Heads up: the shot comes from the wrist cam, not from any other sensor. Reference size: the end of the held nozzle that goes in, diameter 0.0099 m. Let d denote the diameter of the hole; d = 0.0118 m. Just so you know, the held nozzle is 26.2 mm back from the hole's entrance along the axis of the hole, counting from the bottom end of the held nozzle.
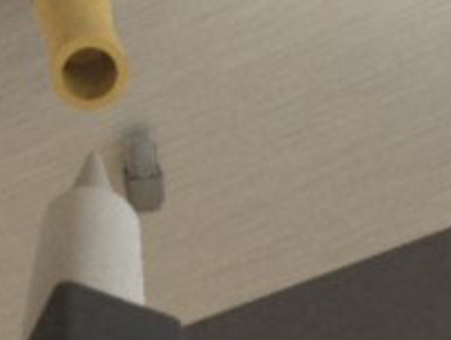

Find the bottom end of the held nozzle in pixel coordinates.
[93, 156]
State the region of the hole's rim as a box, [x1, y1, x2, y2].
[61, 47, 117, 100]
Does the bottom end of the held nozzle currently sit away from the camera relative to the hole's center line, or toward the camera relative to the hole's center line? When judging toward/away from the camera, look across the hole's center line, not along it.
Away
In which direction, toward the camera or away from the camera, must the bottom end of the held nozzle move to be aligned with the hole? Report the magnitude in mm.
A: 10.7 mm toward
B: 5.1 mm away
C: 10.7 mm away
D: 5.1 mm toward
D
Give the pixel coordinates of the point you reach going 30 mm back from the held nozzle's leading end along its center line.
[87, 252]
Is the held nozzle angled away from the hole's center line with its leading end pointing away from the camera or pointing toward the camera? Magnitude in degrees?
Away, 3 degrees
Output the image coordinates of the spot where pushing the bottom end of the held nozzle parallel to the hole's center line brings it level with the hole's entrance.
[81, 99]
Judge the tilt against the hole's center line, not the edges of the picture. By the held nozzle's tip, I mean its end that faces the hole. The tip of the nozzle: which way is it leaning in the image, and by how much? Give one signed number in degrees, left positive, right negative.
-7°
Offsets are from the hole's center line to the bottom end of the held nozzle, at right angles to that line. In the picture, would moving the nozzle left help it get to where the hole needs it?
No
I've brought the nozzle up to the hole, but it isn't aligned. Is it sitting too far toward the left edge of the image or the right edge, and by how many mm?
The left edge, 2.9 mm
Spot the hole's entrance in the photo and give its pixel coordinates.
[89, 74]
